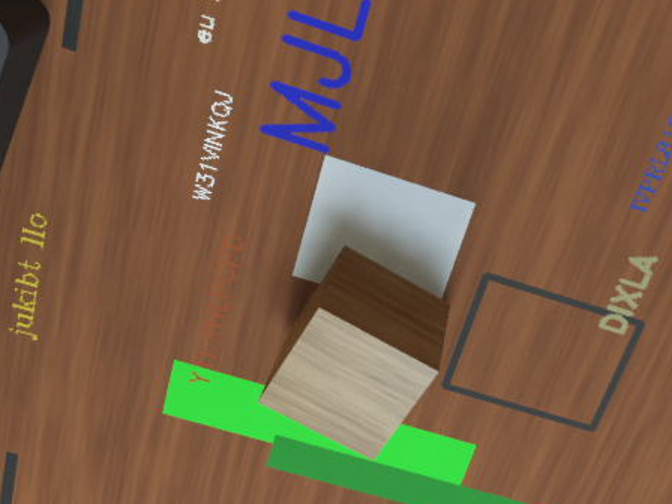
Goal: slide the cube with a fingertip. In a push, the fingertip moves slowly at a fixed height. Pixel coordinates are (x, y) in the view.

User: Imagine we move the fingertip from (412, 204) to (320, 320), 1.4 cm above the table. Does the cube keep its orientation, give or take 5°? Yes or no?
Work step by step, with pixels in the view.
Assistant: In the view, it goes mostly down.
The center of mass is at (358, 350). Projected to the push's height, it's at (360, 346).
The push's line passes left of the center of mass.
Pushing down, left of the center of mass, turns it counterclockwise.
Answer: No
